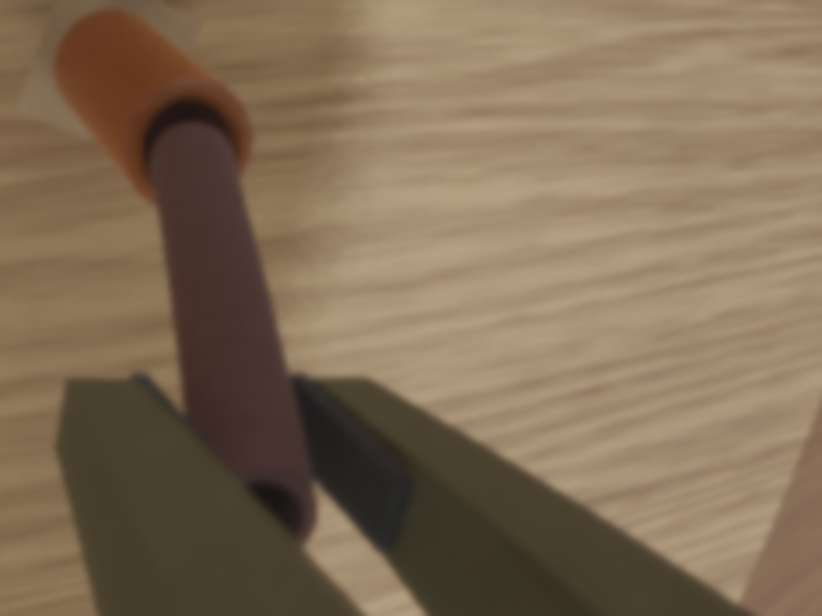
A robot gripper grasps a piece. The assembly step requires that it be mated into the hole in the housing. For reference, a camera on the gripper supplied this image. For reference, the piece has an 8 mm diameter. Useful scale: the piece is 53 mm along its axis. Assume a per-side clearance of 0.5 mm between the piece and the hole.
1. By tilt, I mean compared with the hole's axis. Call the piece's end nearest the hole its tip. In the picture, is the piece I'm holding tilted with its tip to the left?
No
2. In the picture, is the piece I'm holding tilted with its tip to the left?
No
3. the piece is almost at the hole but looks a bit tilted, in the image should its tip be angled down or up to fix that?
its tip should be angled down.
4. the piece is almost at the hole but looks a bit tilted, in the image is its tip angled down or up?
its tip is angled up.
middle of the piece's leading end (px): (191, 161)
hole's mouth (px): (190, 147)
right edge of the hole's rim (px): (233, 151)
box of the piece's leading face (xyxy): [150, 121, 232, 199]
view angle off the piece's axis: 24 deg
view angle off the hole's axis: 26 deg
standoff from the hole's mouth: 1.1 mm
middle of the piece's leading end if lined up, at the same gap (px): (193, 151)
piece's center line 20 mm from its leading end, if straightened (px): (266, 243)
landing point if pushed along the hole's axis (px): (188, 157)
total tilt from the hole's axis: 14 deg
